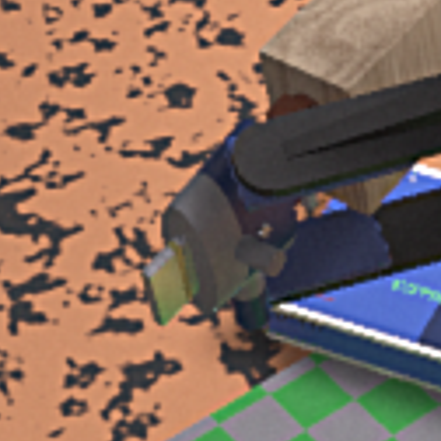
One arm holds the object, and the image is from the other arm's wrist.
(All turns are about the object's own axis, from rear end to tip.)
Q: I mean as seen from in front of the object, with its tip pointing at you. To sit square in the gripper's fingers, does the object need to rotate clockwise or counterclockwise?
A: clockwise
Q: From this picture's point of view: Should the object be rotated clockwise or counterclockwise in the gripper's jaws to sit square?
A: clockwise
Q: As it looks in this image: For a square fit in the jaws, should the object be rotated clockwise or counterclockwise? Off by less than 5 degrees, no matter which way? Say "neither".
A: clockwise
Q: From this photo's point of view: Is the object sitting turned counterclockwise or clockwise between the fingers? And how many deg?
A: 18 degrees counterclockwise
